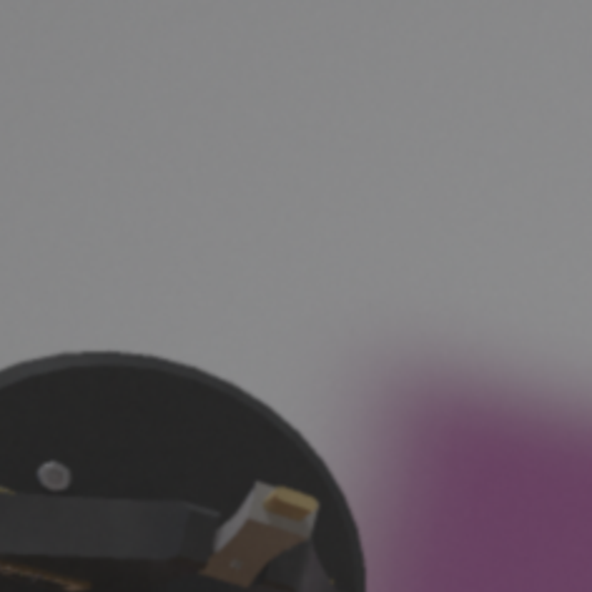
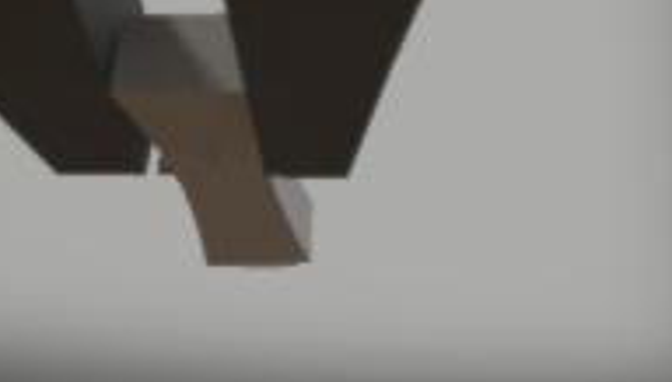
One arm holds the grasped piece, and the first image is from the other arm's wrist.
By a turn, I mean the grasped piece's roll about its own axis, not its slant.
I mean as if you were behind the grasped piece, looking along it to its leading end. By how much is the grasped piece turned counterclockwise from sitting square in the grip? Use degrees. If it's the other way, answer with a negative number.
2
